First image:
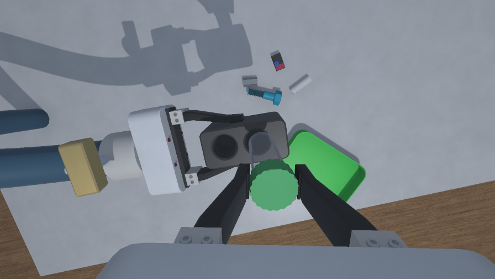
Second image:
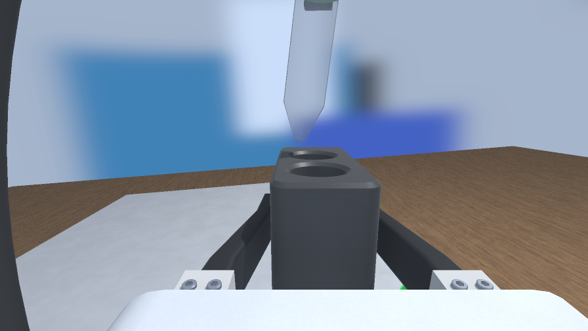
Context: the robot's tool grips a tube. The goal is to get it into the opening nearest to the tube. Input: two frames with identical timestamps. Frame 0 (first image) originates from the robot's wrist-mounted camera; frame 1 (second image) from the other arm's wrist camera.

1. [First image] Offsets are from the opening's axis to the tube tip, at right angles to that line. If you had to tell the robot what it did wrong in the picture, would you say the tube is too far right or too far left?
I'd say it's too far right.
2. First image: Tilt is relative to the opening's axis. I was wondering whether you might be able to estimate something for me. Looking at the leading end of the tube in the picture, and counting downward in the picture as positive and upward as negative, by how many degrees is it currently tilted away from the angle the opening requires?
-6°
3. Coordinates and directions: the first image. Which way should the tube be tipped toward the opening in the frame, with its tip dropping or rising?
dropping
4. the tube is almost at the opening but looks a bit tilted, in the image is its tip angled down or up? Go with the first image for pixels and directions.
its tip is angled up.
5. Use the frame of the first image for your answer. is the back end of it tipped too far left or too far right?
right
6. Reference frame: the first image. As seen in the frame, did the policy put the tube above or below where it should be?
Above
